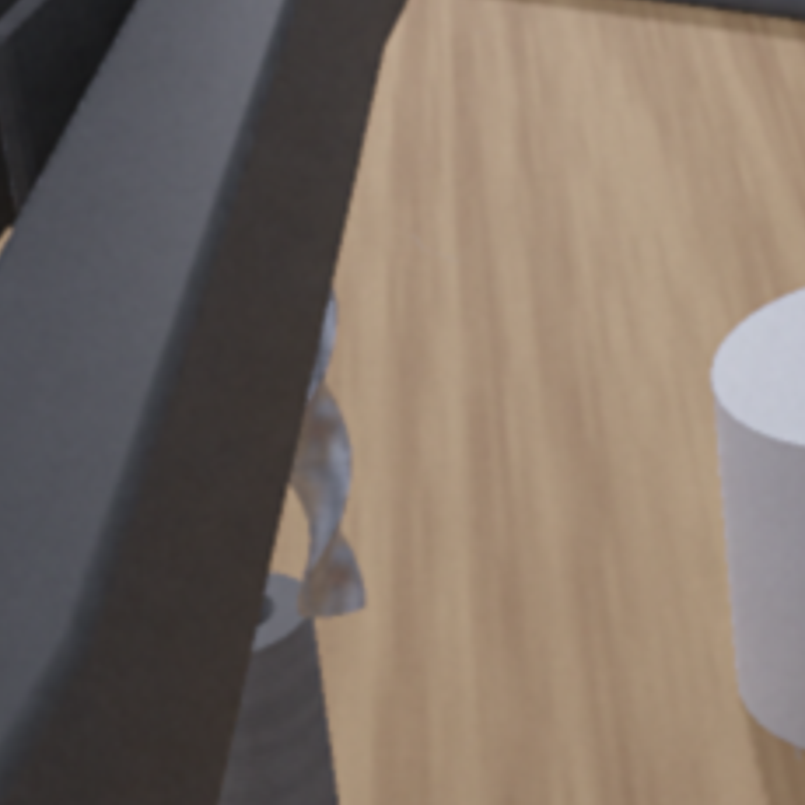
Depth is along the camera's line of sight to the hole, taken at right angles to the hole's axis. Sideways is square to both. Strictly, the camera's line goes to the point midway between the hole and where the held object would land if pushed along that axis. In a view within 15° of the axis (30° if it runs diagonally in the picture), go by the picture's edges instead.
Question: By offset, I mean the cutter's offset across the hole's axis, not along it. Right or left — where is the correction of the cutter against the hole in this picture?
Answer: Left
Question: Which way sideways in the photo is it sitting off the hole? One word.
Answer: right
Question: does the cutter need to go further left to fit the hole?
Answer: yes
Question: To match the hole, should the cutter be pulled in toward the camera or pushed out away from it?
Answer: Pushed out
